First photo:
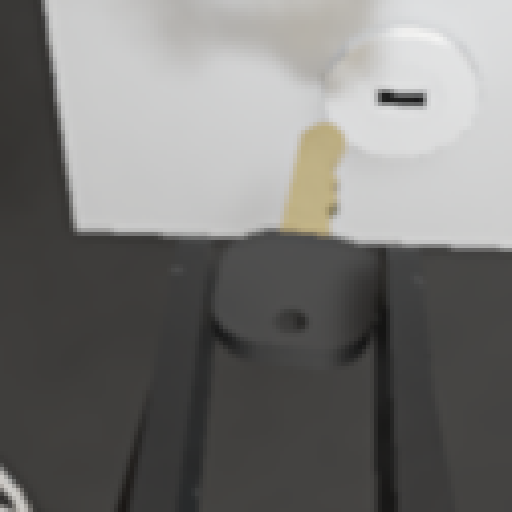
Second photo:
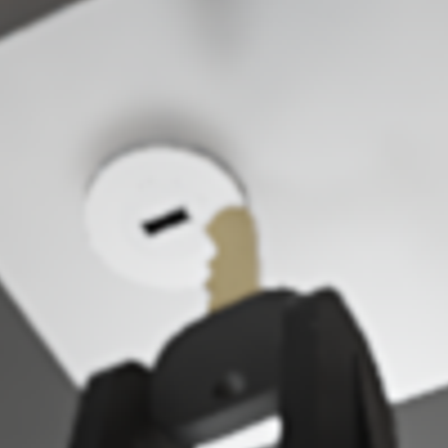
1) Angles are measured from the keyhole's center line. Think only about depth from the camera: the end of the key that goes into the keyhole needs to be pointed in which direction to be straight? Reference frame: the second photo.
Toward the camera
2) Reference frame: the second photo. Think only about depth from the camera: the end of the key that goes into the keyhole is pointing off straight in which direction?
Away from the camera
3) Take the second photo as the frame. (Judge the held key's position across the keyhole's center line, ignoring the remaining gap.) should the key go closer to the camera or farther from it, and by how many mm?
farther from the camera, 7 mm
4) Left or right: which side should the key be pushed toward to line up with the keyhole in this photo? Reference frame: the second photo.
left
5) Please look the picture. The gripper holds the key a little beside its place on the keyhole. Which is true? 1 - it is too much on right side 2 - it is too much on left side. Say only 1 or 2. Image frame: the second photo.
1
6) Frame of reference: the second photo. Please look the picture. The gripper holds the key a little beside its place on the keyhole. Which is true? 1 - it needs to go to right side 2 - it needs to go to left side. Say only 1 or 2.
2
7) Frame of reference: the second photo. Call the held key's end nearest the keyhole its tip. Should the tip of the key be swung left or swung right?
It should be swung right.
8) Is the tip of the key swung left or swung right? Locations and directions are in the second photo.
It's swung left.
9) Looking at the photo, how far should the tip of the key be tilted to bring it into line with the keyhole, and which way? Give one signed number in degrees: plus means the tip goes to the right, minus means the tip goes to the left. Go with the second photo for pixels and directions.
4.8°
